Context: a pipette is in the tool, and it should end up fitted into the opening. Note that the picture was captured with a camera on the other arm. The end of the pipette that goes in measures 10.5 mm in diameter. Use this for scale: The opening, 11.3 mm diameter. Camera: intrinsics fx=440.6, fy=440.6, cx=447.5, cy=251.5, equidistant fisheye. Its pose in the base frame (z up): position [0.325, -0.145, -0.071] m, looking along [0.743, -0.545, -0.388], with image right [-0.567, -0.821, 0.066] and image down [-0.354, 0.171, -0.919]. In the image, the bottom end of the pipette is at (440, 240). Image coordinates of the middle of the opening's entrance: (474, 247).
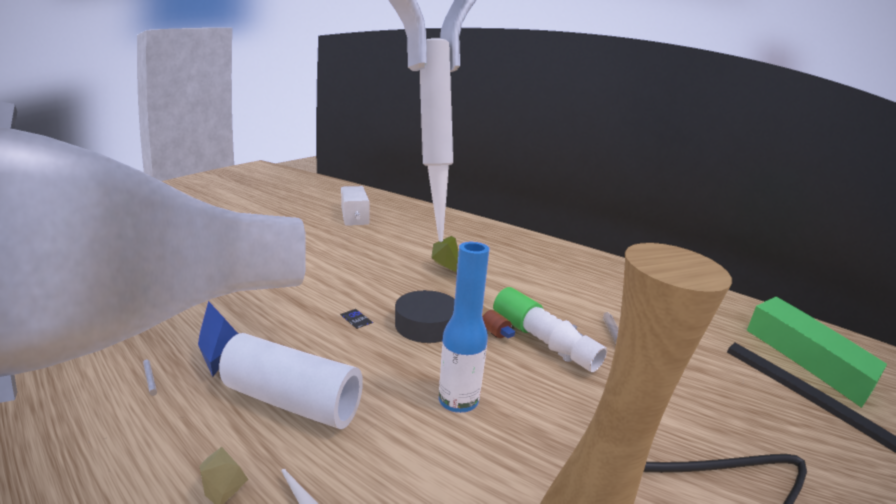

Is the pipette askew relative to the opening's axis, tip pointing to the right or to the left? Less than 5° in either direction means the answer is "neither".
right

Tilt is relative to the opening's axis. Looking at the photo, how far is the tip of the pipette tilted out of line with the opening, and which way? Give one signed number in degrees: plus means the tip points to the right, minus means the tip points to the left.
6°

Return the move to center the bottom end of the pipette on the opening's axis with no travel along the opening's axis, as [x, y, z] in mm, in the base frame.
[-5.1, -18.4, 0.0]

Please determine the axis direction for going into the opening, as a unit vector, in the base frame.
[0.00, 0.00, -1.00]

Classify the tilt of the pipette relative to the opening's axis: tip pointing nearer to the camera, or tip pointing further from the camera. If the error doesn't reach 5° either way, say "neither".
nearer

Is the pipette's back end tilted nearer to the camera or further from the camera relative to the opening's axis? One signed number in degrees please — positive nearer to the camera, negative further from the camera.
-9

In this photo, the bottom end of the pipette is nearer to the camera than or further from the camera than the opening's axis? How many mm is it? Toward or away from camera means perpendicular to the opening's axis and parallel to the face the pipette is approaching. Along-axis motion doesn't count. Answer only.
7.2 mm nearer

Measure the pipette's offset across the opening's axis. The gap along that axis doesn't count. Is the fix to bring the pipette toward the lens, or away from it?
Away from the lens, 7.2 mm.

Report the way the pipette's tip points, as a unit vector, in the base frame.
[-0.19, 0.01, -0.98]

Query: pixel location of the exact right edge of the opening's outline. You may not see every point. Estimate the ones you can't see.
(484, 248)

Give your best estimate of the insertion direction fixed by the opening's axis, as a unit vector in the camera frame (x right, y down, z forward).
[-0.07, 0.92, 0.39]

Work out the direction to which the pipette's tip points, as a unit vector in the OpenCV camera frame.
[0.03, 0.97, 0.23]

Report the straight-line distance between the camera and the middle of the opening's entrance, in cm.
23.5 cm

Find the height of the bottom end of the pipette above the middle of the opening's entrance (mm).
5.0

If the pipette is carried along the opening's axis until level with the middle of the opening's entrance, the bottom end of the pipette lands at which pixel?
(440, 249)

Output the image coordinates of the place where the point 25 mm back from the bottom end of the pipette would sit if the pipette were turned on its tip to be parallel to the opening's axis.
(443, 194)
